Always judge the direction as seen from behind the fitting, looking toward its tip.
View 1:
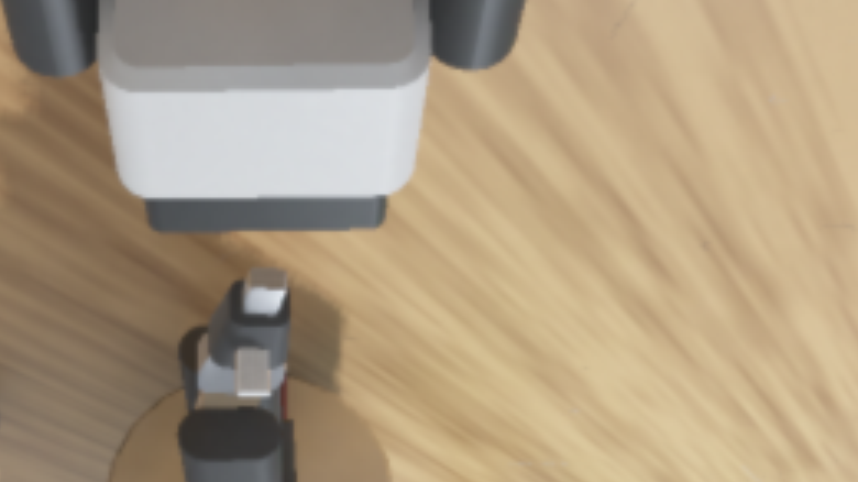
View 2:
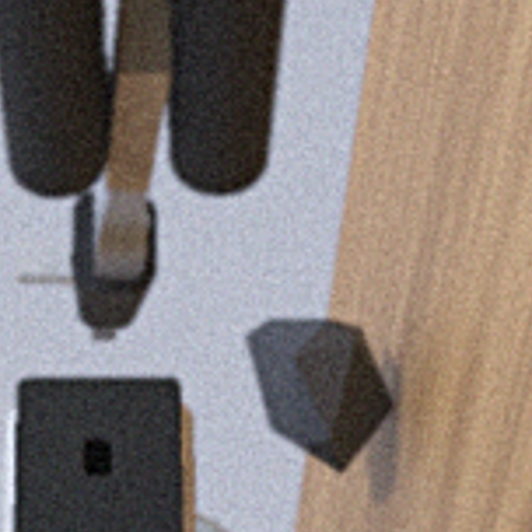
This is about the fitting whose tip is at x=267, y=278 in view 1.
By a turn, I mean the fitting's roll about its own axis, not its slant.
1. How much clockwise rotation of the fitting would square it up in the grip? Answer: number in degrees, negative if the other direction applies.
0
